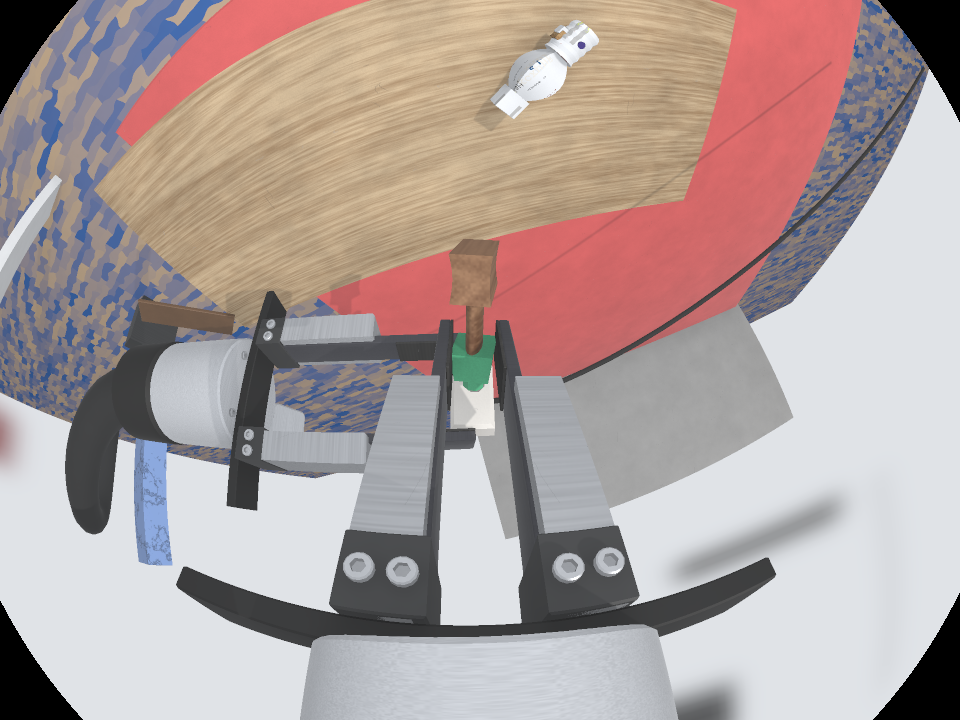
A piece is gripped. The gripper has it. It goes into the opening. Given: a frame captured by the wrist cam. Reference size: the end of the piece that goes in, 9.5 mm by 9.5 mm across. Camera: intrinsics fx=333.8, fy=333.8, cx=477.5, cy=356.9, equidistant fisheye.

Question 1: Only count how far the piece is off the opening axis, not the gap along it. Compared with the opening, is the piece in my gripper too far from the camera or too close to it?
It's too close to the camera.
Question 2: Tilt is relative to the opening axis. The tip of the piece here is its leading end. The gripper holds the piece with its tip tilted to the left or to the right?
The tip is tilted to the left.
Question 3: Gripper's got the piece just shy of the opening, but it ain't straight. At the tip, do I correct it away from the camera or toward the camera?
Away
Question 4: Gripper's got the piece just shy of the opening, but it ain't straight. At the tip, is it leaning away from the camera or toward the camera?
Toward
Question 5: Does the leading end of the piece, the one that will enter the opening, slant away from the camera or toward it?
toward
